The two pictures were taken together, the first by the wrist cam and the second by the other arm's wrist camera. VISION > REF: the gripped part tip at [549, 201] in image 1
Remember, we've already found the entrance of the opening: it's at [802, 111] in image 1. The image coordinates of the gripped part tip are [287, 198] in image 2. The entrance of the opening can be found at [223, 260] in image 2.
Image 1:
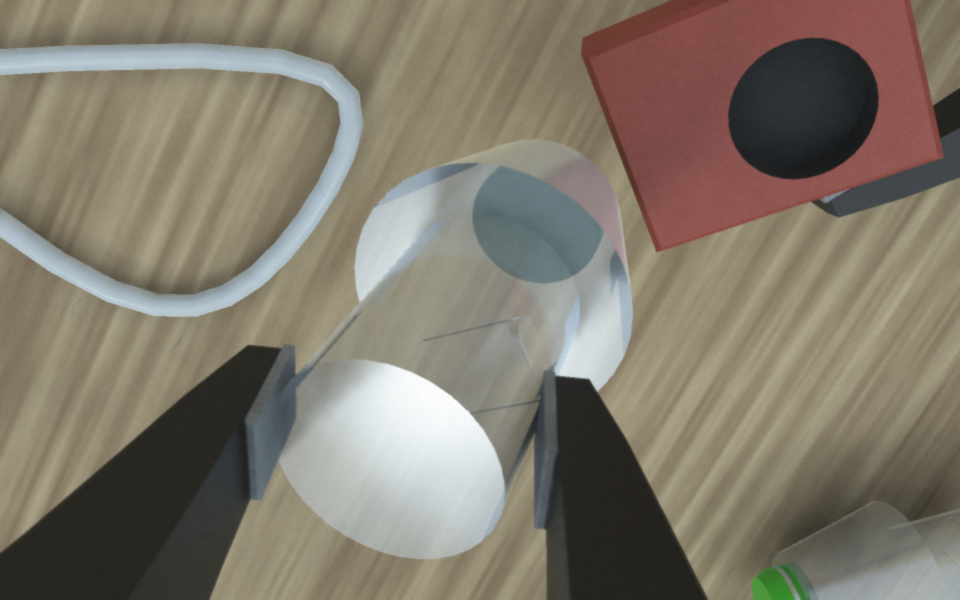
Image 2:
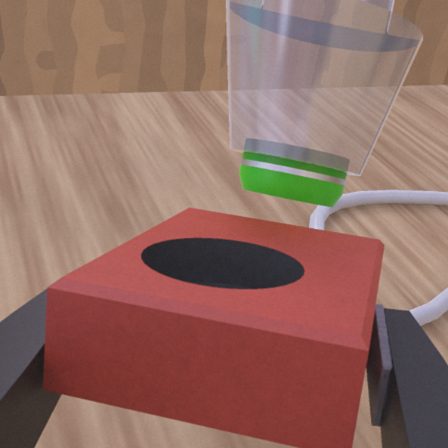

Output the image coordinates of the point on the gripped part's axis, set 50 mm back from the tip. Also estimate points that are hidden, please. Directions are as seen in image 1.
[466, 334]
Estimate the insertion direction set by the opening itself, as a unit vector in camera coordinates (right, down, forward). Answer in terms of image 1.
[0.13, -0.47, 0.87]
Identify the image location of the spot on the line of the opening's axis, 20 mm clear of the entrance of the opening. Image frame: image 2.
[238, 132]
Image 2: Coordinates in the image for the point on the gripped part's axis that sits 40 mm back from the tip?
[323, 22]
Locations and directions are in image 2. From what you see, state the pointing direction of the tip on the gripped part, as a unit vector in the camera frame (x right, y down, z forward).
[-0.20, 0.98, 0.06]
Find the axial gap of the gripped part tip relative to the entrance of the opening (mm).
2 mm
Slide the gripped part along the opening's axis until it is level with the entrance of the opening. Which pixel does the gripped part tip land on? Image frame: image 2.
[286, 207]
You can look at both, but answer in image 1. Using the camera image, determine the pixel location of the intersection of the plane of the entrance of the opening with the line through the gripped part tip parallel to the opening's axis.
[550, 197]
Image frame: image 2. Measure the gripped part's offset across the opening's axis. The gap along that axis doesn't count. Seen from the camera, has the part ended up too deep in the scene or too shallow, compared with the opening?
Too deep
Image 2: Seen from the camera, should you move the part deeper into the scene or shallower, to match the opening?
Shallower
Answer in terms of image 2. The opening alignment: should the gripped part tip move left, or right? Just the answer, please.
left
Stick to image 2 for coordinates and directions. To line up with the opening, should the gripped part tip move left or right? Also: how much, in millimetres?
left, 10 mm
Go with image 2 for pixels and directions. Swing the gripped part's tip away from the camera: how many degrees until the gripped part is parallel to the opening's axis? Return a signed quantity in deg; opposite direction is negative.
9.8
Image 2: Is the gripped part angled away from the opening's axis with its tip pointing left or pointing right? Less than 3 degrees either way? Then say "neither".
left
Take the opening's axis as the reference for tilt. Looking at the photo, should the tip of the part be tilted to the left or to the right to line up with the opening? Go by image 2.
To the right.
